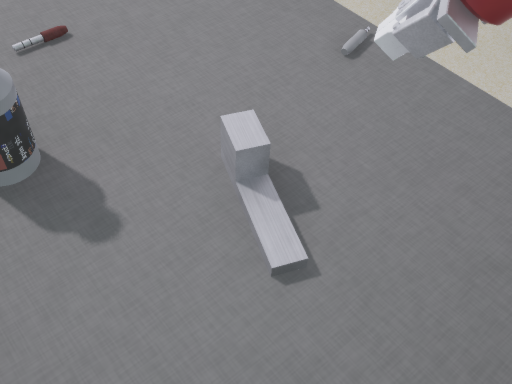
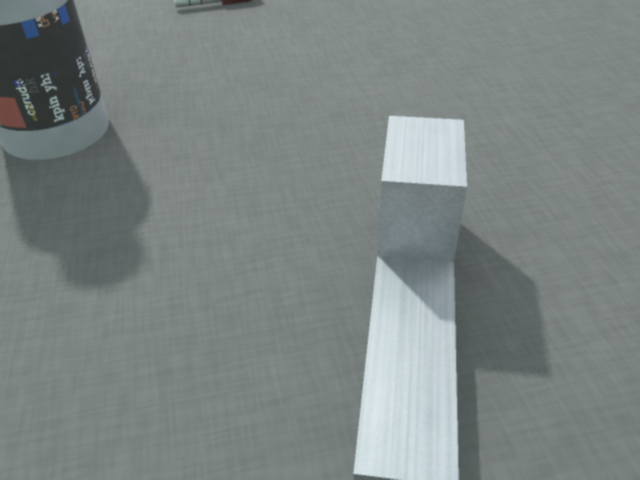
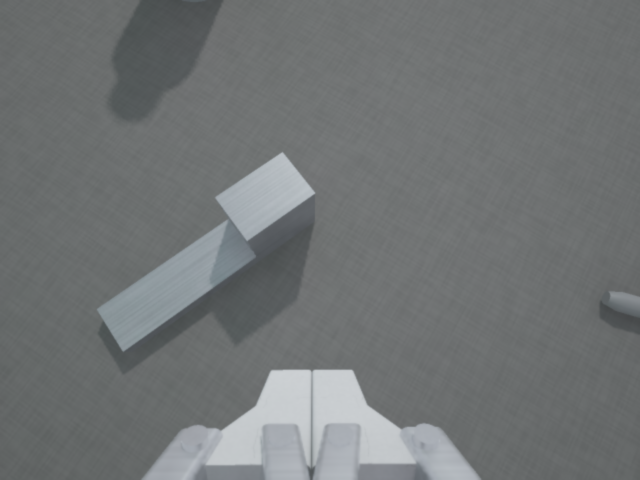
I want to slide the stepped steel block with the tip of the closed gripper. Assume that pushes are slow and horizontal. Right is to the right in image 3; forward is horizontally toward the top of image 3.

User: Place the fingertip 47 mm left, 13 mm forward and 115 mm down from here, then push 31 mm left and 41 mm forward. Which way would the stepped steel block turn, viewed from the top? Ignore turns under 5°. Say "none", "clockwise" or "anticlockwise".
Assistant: clockwise
